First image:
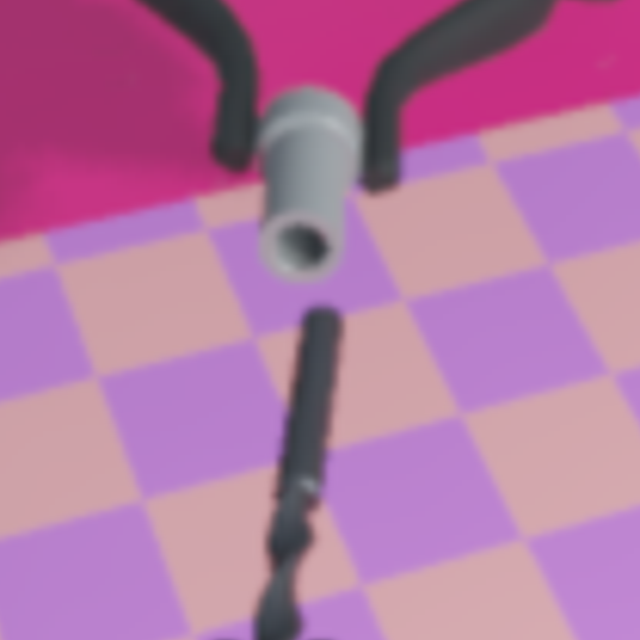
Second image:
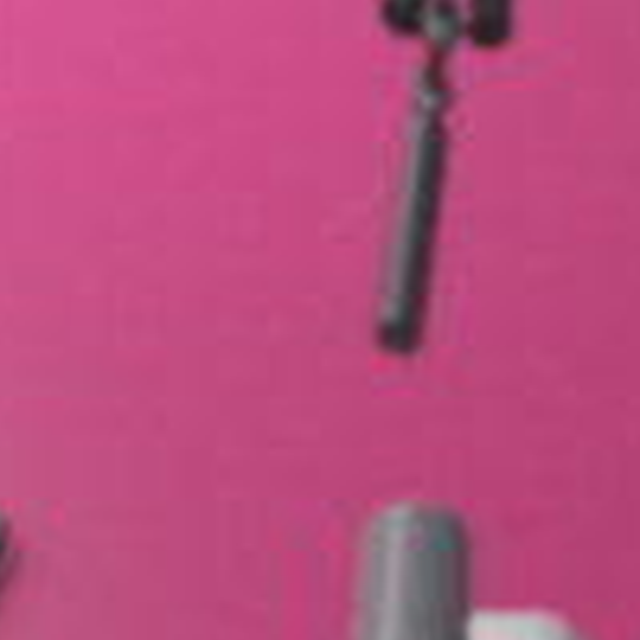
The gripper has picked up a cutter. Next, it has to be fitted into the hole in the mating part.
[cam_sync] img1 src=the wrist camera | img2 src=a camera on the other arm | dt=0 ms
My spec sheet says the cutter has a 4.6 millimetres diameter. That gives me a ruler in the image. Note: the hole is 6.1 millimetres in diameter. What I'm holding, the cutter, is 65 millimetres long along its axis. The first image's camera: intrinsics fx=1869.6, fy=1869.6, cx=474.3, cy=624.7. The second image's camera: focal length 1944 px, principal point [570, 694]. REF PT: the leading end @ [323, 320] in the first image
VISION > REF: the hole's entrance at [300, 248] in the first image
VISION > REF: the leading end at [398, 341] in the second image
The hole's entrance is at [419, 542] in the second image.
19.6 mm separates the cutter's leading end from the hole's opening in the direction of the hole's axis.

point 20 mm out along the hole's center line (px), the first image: [291, 360]
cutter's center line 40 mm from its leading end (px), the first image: [285, 577]
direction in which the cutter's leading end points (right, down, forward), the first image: [0.02, -0.67, 0.74]
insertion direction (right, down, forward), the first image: [-0.02, -0.72, 0.69]
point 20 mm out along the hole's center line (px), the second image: [430, 383]
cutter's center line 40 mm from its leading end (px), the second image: [438, 64]
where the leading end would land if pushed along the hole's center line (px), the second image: [385, 497]
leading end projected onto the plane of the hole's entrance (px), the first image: [329, 211]

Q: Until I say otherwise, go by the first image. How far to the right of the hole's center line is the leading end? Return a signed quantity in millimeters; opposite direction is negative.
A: 2.9

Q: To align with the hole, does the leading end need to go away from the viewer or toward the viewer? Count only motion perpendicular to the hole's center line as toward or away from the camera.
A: away

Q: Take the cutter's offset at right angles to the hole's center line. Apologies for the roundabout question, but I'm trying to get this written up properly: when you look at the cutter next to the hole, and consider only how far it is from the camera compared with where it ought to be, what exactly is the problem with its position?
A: It's too close to the camera

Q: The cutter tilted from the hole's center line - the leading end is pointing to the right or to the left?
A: right

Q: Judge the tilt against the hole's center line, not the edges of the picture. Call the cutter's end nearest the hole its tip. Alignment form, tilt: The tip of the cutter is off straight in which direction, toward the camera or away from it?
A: The tip is off straight by 4° away from the camera.

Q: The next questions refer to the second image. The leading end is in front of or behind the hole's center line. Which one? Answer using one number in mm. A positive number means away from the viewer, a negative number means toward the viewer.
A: -5.0

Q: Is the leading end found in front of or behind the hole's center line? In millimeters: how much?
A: in front, 5.0 mm

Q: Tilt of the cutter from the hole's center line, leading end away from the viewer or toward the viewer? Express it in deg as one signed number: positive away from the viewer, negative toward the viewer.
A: 4

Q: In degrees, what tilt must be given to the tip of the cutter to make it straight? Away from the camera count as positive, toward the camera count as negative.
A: -4°

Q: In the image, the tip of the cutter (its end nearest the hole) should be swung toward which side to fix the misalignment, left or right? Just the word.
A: right
